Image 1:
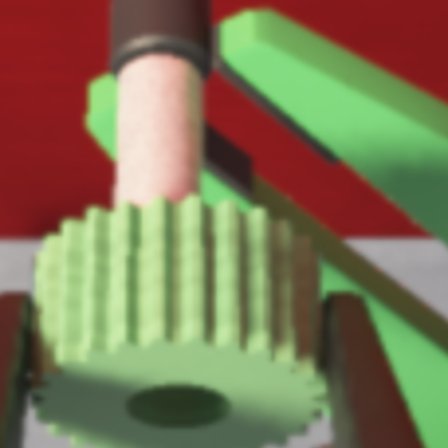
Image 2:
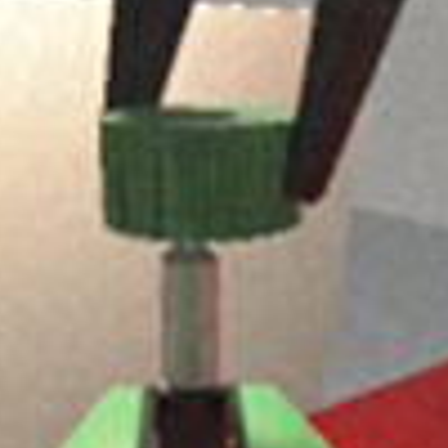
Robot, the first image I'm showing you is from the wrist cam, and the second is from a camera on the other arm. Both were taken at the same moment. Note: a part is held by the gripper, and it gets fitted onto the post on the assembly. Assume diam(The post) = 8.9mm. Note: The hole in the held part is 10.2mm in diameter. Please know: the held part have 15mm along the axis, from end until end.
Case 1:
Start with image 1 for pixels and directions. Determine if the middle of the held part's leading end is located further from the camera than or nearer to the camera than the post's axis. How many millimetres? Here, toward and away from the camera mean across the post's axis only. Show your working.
Image 1: leading end at [178, 271], post at [159, 239]
Image 2: leading end at [202, 221], post at [189, 248]
Let g be the gap along the axis, d the offset away from image 1's camera, and s the offset to the right in image 1
s ≈ 1.9 mm
In image 1 it looks 3.2 mm out along the axis: 0.86 g + 0.52 d = 3.2
In image 2 it looks 3.9 mm out along the axis: 0.97 g - 0.19 d - 0.15 s = 3.9
Solving: g = 4.2 mm, d = -0.7 mm
Final answer: Nearer, 0.7 mm
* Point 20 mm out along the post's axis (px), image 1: [158, 418]
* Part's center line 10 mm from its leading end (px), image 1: [178, 361]
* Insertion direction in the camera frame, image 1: [0.00, -0.80, 0.59]
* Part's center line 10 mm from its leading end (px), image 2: [201, 150]
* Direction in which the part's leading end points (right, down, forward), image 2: [0.02, 0.92, 0.38]
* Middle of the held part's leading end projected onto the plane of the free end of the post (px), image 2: [202, 249]
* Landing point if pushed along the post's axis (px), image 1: [178, 236]
